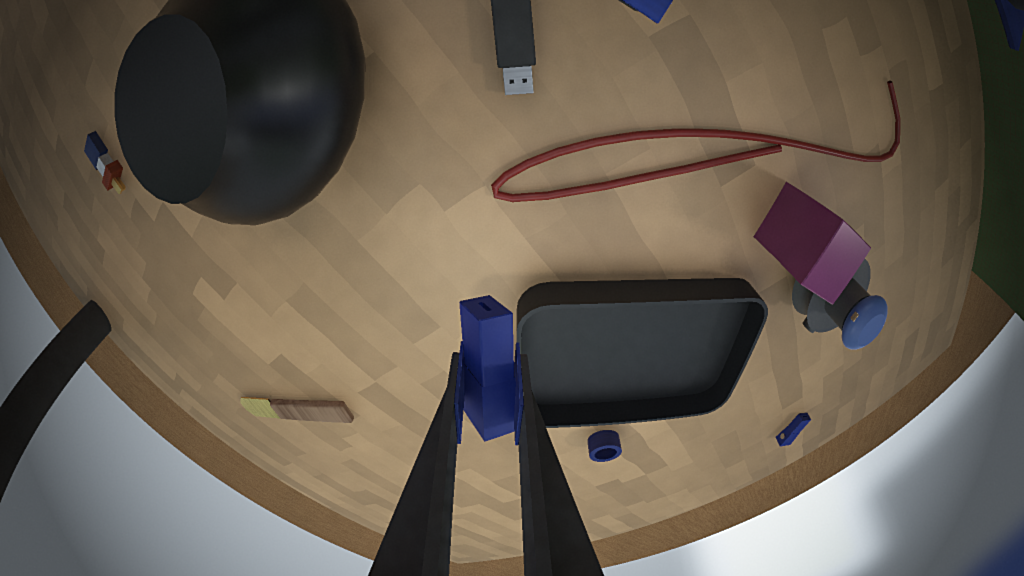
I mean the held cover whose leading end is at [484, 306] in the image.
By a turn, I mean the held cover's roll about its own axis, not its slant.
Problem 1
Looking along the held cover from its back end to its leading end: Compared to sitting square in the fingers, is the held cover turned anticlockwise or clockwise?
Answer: clockwise

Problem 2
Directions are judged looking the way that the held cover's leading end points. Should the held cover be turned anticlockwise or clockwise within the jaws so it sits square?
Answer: anticlockwise

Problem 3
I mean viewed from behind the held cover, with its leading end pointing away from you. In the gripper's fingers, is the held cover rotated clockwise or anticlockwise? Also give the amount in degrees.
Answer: clockwise, 25.0 deg
